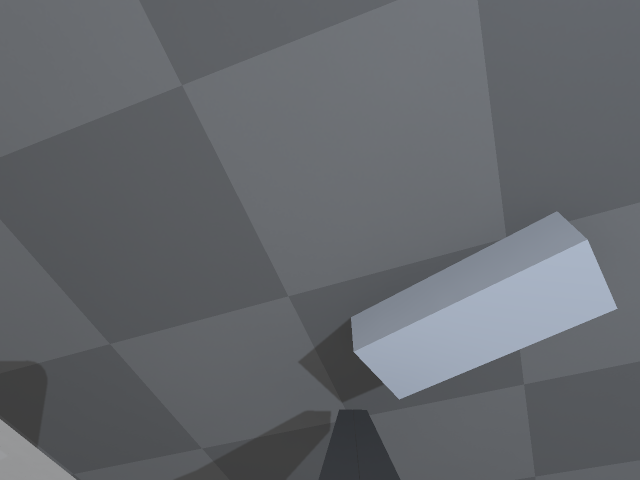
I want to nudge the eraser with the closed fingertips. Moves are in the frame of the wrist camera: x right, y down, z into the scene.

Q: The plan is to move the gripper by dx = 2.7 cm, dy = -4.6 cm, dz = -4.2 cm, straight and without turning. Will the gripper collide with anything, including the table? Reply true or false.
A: true

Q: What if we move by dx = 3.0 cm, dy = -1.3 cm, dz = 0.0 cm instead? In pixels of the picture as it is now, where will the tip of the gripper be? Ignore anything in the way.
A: (447, 375)
